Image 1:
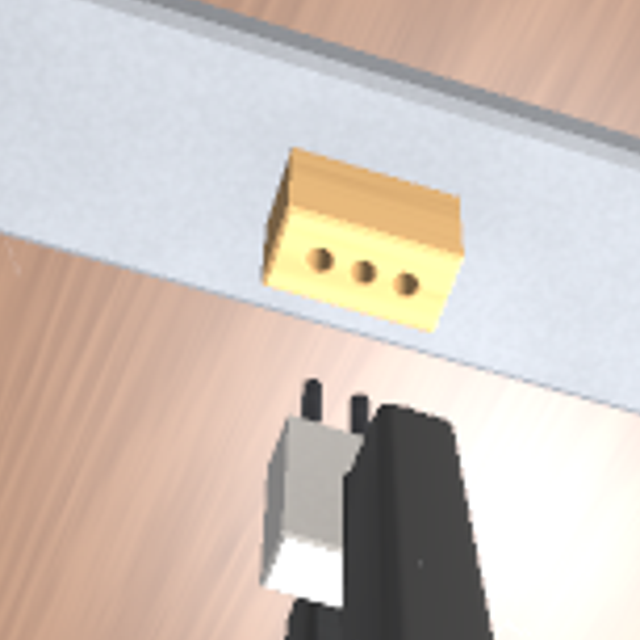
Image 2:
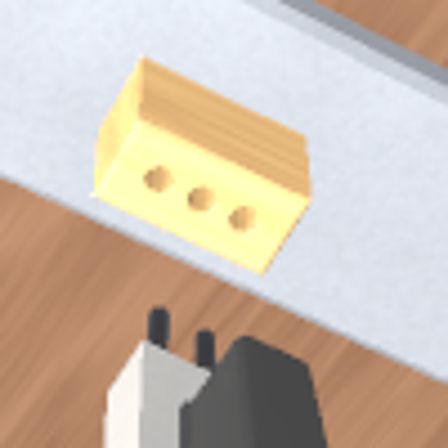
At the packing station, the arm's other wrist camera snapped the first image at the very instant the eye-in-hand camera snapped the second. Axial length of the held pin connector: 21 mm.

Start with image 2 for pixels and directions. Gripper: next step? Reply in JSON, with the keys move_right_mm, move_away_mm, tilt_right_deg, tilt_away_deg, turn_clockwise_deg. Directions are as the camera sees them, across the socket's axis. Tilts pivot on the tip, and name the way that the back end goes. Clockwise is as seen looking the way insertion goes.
{"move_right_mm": -0.1, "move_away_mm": 0.0, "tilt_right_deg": 0, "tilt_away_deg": 1, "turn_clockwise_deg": -1}
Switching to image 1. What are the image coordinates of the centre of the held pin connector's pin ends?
(359, 400)
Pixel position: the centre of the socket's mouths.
(361, 272)
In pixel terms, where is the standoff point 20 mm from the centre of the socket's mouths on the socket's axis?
(361, 415)
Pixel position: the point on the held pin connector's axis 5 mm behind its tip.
(359, 441)
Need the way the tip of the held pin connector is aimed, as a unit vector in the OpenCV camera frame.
[0.00, -0.57, 0.82]
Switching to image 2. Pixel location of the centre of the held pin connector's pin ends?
(205, 337)
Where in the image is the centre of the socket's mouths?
(202, 201)
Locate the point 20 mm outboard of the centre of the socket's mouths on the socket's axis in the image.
(203, 353)
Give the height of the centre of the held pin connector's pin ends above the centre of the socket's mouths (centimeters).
1.81 cm
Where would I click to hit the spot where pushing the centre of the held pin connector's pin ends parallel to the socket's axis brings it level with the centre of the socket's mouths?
(204, 201)
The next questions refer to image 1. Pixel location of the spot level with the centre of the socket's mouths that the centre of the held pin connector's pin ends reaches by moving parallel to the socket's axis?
(360, 273)
